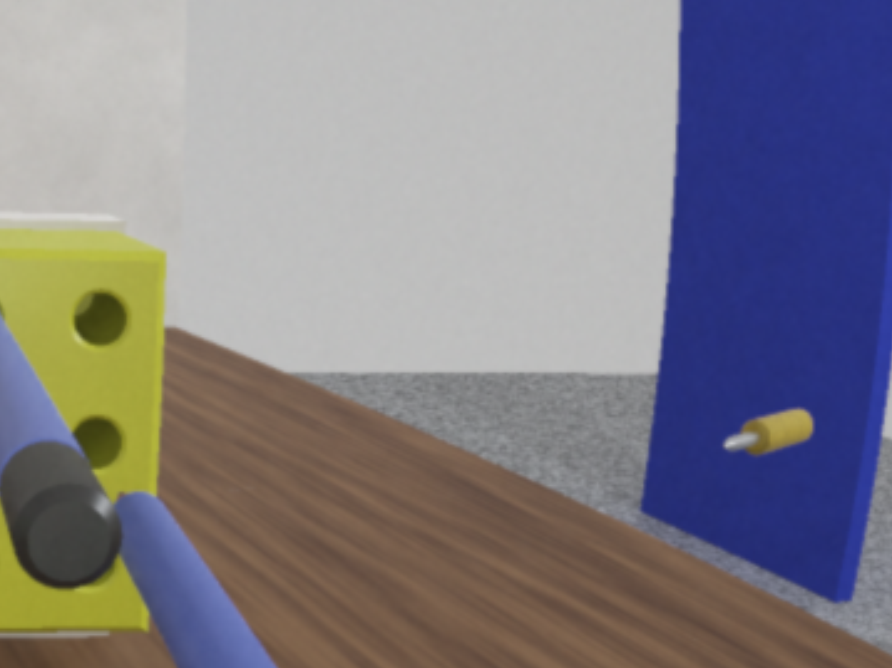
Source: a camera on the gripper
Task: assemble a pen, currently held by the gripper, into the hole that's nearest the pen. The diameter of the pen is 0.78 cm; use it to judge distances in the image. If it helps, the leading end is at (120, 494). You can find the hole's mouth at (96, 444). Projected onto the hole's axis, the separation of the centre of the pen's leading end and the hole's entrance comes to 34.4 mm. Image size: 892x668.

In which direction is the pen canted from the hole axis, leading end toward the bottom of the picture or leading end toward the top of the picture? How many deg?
Up, 0.4°
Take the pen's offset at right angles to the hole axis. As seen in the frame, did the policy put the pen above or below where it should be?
Above
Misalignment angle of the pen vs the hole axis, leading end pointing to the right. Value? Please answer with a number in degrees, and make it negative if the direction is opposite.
-0.1
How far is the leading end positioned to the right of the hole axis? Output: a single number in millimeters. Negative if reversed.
-2
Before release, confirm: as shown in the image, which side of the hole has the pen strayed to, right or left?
Left
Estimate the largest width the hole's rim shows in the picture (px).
53 px
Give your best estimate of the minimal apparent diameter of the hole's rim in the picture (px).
51 px
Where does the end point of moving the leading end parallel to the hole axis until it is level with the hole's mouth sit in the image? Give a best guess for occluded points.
(84, 436)
